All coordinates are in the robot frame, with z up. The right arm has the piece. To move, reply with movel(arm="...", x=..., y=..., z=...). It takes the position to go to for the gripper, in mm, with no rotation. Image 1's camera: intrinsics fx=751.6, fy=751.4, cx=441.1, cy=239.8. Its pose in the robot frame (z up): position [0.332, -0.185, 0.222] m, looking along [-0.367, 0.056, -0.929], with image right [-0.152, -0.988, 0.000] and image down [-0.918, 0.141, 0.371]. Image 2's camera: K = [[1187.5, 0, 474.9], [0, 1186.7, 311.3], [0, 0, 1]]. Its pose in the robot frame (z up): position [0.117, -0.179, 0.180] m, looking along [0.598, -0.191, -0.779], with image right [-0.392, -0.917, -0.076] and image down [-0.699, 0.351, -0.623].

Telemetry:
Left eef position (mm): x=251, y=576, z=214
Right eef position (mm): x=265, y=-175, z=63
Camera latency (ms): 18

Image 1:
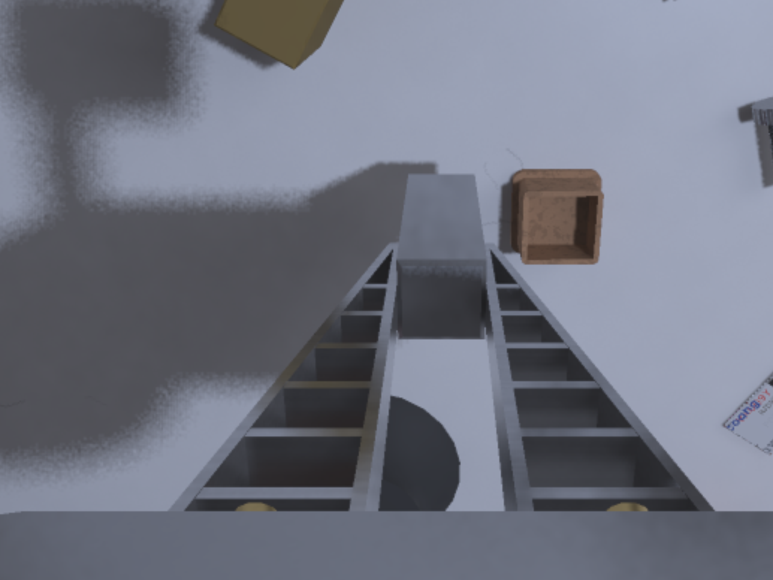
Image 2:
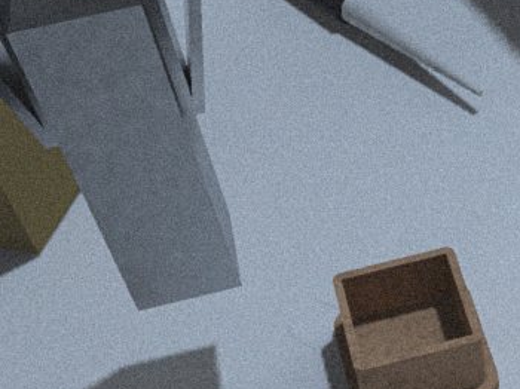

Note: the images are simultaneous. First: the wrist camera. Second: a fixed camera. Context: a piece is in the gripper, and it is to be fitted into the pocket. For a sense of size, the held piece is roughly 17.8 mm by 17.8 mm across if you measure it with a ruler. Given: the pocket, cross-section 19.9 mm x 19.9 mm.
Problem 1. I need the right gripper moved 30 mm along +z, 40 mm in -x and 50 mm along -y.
movel(arm="right", x=225, y=-225, z=93)
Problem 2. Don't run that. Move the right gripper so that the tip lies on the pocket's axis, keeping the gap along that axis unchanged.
movel(arm="right", x=248, y=-208, z=63)
